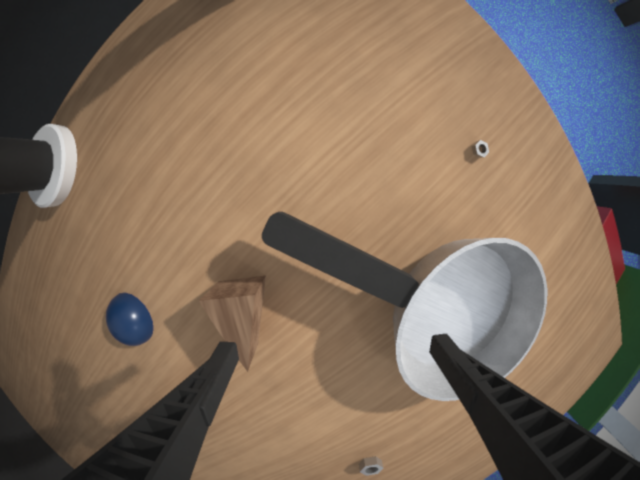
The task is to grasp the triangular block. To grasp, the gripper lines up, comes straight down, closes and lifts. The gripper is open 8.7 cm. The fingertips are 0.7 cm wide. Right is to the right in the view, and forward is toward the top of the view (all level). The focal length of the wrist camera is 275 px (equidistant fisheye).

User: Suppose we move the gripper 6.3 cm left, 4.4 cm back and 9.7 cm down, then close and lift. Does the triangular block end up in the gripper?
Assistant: Yes

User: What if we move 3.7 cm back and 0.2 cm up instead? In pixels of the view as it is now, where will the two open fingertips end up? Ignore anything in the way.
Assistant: [247, 411] and [418, 404]

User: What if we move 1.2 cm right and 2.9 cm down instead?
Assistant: [274, 323] and [431, 315]

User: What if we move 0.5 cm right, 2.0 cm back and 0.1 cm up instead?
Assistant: [253, 386] and [432, 377]

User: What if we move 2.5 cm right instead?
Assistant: [294, 353] and [475, 337]

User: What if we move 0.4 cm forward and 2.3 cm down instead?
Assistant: [248, 320] and [415, 314]

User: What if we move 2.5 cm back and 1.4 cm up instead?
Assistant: [238, 411] and [430, 403]

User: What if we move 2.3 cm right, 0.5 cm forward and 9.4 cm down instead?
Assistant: [301, 276] and [413, 272]

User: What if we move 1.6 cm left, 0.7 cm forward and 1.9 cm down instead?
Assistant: [216, 317] and [389, 315]
